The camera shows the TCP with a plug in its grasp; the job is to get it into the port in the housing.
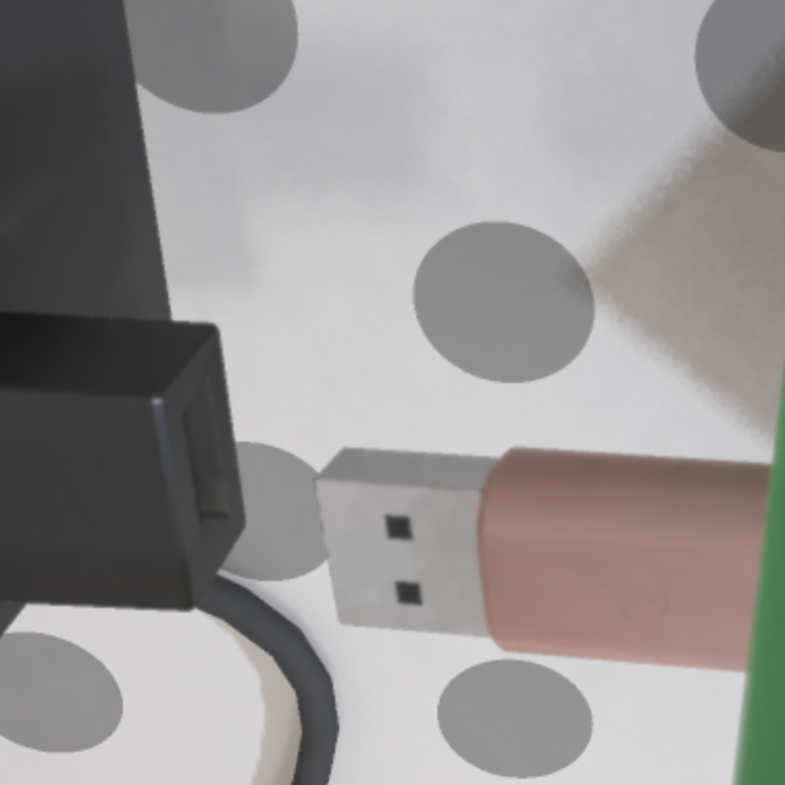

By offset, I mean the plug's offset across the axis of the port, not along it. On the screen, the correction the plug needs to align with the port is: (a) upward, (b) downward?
(a) upward
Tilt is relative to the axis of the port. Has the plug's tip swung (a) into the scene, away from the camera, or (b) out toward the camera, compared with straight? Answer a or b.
a
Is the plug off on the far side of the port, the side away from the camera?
No
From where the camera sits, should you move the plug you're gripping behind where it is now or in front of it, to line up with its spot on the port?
Behind
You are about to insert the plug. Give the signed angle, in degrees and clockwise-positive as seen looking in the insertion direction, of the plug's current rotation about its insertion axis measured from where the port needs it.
+2°
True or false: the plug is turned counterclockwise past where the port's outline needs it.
False
